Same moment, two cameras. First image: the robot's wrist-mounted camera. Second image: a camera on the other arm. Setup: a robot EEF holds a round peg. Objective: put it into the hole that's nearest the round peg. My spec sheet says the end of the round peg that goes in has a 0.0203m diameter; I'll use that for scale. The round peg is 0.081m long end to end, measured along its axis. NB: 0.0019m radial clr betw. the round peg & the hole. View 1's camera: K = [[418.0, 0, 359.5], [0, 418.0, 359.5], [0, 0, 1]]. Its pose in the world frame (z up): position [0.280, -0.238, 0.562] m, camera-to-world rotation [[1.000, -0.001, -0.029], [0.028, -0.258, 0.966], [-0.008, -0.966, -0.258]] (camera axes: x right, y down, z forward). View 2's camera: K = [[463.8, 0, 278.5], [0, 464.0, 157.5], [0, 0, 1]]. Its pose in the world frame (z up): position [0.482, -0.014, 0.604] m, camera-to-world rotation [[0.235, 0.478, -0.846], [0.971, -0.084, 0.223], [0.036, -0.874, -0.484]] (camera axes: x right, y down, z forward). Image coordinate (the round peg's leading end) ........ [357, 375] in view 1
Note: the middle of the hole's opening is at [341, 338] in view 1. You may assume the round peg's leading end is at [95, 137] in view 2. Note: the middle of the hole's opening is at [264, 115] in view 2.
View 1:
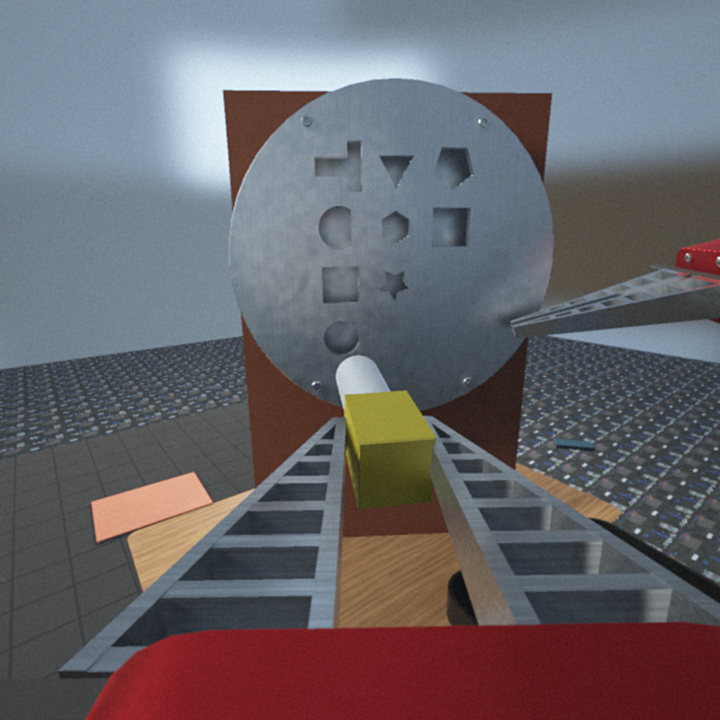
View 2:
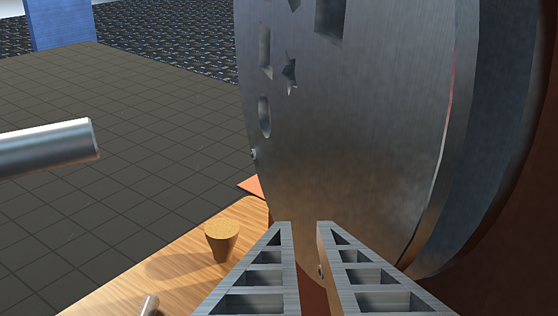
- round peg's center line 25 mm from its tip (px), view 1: [365, 396]
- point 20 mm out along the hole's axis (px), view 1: [342, 345]
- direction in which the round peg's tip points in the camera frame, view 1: [-0.15, -0.32, 0.93]
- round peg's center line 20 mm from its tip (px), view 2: [49, 147]
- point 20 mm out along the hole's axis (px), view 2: [227, 119]
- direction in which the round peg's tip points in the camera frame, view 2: [0.91, -0.23, 0.33]
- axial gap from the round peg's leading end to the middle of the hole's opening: 84.8 mm
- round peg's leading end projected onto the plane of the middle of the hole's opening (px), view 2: [267, 120]
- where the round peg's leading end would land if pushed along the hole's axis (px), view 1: [351, 338]
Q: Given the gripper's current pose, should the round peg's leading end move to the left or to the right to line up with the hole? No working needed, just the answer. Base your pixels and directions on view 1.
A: left
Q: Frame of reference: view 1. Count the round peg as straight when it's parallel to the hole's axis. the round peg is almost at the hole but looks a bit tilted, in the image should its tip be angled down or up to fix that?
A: its tip should be angled down.
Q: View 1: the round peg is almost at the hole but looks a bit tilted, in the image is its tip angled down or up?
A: its tip is angled up.
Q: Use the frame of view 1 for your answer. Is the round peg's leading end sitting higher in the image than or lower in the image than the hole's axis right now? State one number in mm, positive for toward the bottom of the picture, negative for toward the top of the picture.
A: -0.2
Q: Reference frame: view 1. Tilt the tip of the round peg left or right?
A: Right
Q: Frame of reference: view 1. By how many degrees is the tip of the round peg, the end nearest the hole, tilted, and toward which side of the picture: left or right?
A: 5.4° to the left
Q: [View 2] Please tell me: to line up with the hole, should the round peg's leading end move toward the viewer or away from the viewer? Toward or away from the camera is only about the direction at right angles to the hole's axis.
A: away
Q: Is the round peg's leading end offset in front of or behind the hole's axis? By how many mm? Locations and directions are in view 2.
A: 5.8 mm in front
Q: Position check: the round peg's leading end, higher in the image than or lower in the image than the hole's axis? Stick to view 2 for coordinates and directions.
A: lower
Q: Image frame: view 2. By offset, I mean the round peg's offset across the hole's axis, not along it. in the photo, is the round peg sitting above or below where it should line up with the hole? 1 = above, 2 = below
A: 2
